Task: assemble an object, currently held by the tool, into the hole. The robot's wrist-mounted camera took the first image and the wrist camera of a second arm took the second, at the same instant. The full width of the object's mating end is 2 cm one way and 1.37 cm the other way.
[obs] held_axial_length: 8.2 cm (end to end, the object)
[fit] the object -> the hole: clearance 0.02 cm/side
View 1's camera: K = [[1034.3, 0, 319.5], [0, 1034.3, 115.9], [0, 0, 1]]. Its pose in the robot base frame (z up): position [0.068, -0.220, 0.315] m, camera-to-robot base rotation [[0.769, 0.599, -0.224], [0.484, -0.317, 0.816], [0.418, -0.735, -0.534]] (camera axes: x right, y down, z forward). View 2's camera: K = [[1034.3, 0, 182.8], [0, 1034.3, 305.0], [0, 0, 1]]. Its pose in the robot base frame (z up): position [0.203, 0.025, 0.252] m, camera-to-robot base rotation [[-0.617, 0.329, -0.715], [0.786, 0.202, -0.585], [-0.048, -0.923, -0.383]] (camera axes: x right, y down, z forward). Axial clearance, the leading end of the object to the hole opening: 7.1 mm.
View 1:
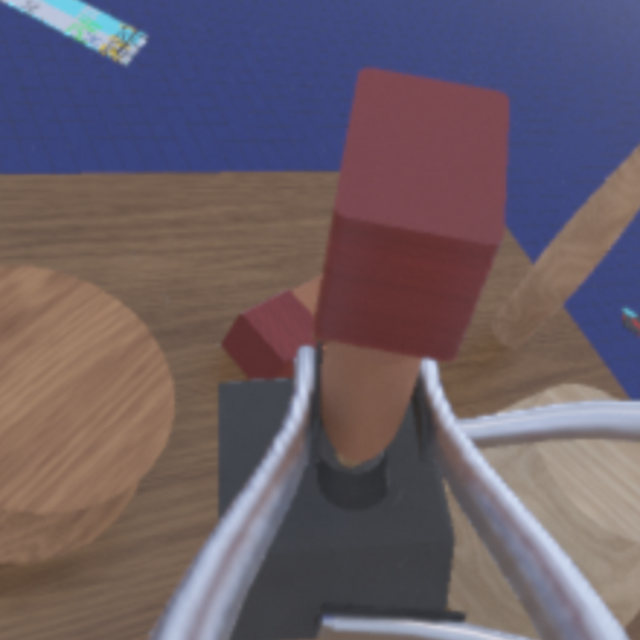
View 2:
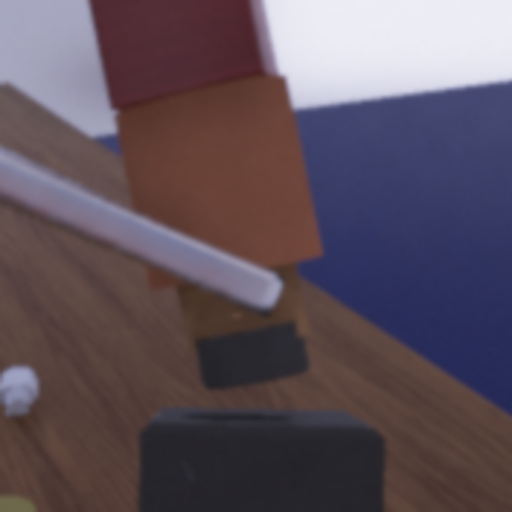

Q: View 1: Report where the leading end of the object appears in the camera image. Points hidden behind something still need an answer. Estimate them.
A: (352, 426)
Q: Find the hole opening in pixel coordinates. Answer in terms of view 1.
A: (352, 464)
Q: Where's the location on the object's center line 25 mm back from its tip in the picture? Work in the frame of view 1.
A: (369, 361)
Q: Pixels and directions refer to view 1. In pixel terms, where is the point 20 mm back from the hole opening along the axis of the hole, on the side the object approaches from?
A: (354, 396)
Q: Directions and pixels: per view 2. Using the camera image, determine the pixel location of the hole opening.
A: (236, 417)
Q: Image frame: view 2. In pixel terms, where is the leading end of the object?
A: (256, 378)
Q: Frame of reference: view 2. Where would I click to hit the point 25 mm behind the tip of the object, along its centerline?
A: (229, 244)
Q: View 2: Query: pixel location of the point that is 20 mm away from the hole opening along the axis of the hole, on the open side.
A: (238, 307)
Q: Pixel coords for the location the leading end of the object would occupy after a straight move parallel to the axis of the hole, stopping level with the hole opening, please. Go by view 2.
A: (256, 417)
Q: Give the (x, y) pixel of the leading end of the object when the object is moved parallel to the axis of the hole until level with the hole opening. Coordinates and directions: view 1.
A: (351, 449)
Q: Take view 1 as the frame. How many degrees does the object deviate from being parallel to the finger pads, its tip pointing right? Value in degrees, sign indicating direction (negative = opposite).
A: -5.8
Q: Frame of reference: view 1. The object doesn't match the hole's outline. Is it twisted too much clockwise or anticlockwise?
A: clockwise
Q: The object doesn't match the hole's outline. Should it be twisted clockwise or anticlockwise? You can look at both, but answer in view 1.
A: anticlockwise
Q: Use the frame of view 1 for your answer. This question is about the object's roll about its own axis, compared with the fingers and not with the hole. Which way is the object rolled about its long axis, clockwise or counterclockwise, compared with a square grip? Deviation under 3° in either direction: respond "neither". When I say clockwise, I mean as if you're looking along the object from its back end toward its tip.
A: Clockwise
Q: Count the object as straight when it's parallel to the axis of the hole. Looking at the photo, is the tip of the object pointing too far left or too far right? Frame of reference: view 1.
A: It's pointing too far left.
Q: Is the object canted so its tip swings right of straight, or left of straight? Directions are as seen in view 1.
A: Left
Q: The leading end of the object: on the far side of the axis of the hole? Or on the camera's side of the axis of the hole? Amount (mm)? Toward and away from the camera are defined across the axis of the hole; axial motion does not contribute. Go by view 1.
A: 4 mm to the far side
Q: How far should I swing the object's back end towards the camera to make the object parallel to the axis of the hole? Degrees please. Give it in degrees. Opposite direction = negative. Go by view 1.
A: -12.0
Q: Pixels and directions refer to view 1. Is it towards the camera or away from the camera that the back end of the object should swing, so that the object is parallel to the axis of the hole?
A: Away
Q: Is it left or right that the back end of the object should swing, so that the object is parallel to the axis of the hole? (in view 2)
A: Right
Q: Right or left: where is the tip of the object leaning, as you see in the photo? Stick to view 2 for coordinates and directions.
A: right
